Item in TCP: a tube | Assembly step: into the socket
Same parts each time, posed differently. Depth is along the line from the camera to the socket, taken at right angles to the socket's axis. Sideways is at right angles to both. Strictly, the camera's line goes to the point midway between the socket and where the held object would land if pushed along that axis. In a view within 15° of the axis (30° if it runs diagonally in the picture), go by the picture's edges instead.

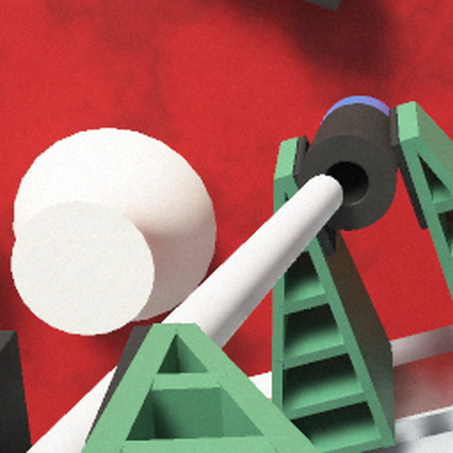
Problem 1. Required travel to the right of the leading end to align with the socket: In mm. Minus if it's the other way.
2.8
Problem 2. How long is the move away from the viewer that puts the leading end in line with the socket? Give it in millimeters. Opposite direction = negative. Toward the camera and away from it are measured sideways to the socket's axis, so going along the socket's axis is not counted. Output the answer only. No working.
-2.3
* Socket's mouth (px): [346, 183]
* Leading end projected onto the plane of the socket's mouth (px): [324, 191]
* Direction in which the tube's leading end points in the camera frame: [0.24, -0.27, 0.93]

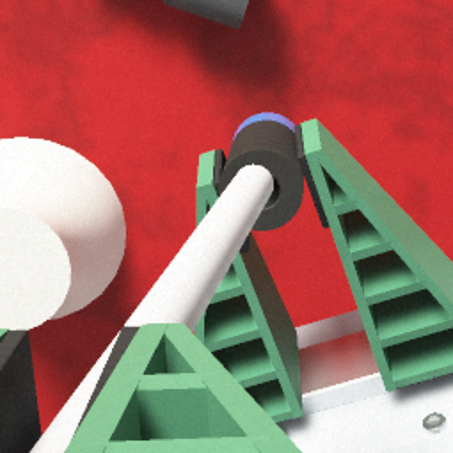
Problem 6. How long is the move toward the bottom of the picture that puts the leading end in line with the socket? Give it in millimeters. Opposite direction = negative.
7.6
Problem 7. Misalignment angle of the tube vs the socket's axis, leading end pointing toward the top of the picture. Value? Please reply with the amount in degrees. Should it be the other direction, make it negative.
0.8
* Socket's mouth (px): [261, 191]
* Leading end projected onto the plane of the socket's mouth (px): [260, 149]
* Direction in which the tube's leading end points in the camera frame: [0.10, -0.29, 0.95]

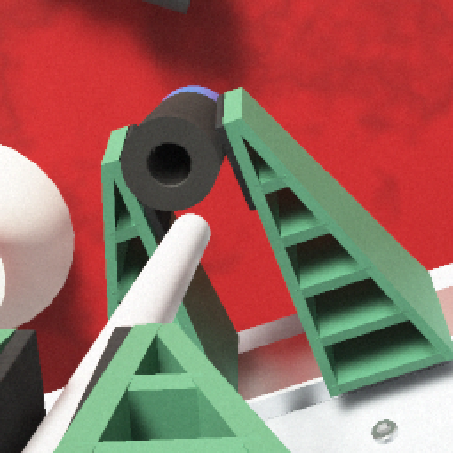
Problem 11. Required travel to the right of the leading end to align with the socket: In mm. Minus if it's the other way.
-7.7
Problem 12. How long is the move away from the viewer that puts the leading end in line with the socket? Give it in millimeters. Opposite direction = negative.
-7.3
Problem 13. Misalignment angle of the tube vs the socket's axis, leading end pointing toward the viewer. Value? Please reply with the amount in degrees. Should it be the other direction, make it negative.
-3.7
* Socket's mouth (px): [169, 164]
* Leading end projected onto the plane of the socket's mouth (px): [193, 226]
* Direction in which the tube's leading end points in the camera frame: [-0.03, -0.18, 0.98]

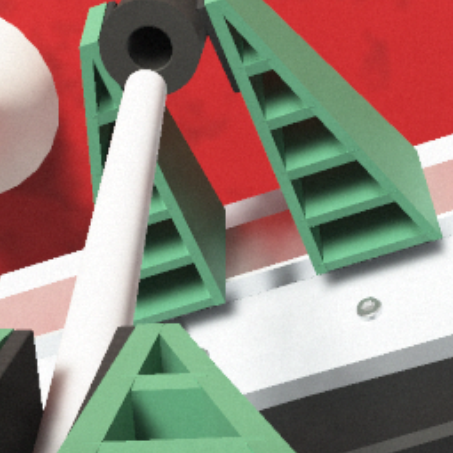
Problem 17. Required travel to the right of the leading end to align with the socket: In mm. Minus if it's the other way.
-2.1
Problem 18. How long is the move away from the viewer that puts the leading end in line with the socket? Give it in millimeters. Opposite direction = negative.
-3.7
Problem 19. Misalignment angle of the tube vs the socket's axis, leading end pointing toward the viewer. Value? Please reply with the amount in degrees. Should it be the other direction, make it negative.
2.7
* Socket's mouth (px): [149, 48]
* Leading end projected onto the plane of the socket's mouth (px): [152, 76]
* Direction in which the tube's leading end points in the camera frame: [-0.10, -0.49, 0.87]

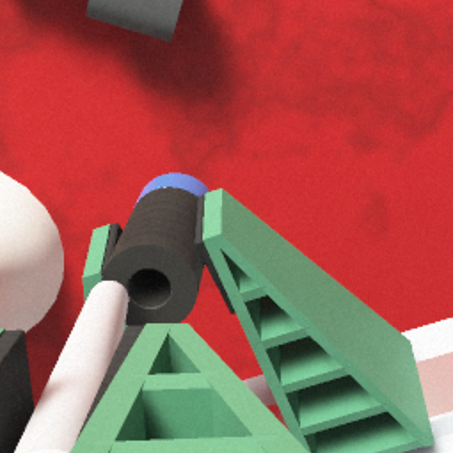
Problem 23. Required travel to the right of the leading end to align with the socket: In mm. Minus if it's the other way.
5.2
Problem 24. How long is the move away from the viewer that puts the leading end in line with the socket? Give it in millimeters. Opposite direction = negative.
-2.6
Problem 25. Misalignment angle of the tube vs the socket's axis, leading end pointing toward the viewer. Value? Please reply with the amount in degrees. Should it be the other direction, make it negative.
-20.3
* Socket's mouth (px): [149, 288]
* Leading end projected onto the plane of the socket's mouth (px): [112, 290]
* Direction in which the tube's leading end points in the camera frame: [-0.20, -0.03, 0.98]

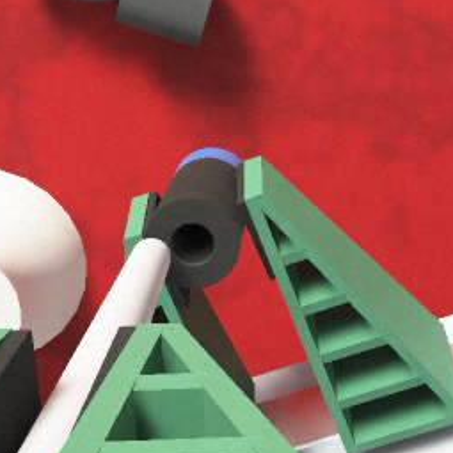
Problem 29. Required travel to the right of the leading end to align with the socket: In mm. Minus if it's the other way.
5.2
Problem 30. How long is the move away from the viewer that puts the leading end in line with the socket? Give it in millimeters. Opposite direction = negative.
-3.4
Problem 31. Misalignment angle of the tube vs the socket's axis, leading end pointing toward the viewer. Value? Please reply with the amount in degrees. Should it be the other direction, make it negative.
-9.9
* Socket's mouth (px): [192, 244]
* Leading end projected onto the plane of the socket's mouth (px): [154, 251]
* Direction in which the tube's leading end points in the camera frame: [-0.11, -0.13, 0.99]

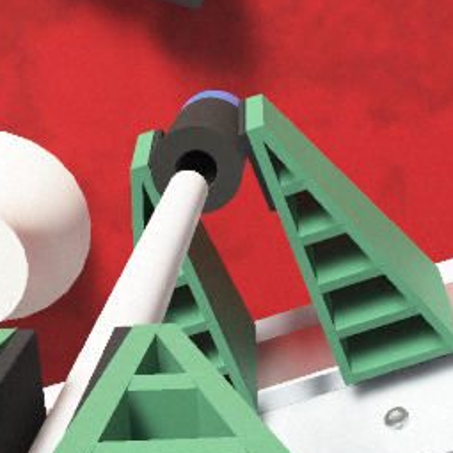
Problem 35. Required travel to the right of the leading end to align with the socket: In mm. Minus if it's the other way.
0.0
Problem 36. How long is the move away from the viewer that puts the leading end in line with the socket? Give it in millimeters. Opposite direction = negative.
0.0
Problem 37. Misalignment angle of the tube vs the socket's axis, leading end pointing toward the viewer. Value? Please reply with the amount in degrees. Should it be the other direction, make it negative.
0.0
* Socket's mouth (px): [196, 170]
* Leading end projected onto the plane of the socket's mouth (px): [196, 170]
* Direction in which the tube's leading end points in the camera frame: [-0.03, -0.28, 0.96]

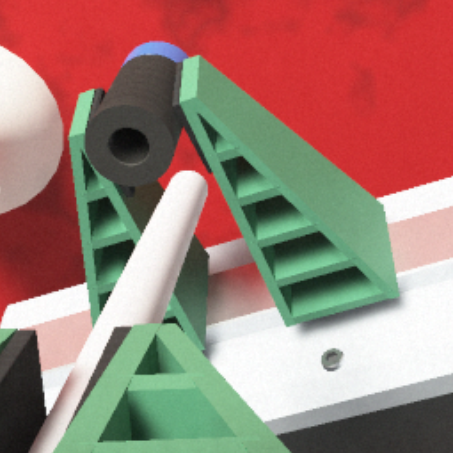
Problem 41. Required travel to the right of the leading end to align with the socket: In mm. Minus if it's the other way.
-11.1
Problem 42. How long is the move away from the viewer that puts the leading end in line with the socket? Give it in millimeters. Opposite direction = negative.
5.0
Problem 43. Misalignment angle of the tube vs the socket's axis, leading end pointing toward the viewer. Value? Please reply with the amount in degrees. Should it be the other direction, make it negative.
-10.6
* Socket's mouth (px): [129, 146]
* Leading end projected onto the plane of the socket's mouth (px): [200, 144]
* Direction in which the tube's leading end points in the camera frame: [-0.03, -0.28, 0.96]
